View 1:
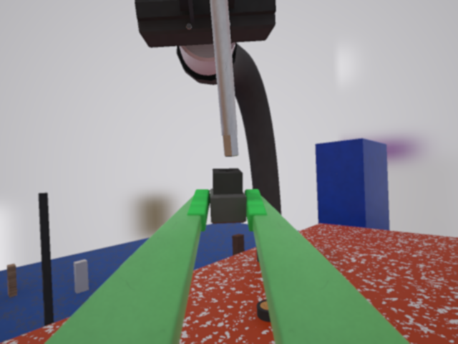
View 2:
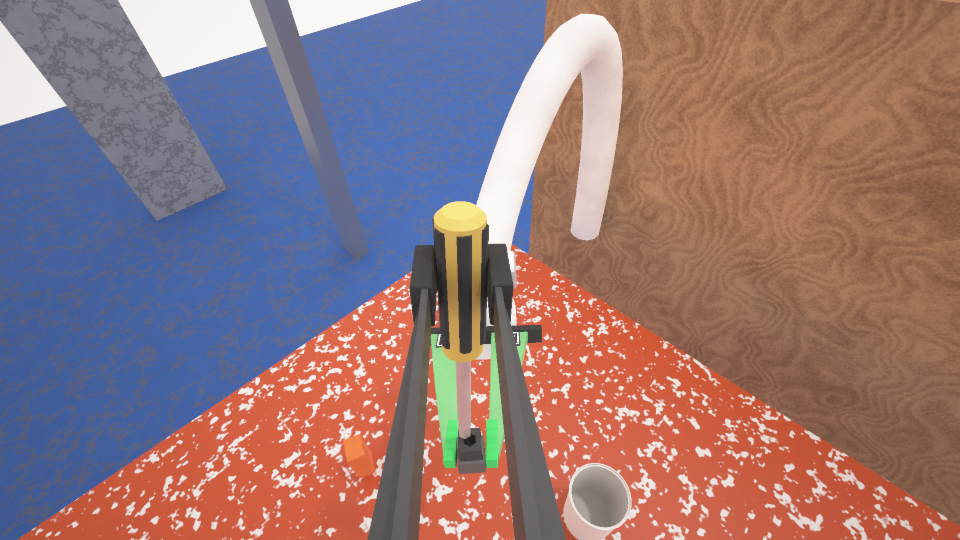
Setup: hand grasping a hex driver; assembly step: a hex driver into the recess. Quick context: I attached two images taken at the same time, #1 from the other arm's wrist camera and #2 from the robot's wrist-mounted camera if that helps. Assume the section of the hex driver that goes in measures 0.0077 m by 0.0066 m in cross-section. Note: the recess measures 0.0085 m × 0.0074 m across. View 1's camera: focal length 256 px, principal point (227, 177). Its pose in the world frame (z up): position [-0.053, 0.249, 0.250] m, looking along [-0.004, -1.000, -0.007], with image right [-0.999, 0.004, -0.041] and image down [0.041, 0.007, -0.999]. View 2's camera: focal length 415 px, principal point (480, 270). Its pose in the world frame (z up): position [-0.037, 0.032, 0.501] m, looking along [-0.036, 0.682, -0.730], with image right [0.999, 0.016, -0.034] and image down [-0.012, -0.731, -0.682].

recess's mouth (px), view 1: (226, 170)
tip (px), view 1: (231, 156)
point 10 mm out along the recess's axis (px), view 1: (226, 149)
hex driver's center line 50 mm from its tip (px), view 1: (222, 44)
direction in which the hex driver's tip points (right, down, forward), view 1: [0.08, 0.98, 0.17]
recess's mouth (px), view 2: (469, 439)
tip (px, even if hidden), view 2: (464, 433)
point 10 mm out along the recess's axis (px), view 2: (468, 430)
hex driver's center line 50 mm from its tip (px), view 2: (463, 379)
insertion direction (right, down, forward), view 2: [0.06, 0.79, 0.61]
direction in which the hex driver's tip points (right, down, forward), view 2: [-0.01, 0.79, 0.61]
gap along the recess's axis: 7 mm
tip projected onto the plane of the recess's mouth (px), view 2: (465, 439)
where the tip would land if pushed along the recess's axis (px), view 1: (231, 170)

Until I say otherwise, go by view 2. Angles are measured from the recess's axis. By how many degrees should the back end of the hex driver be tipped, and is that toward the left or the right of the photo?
4°, toward the left.

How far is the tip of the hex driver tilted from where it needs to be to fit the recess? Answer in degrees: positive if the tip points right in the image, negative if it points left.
-4°
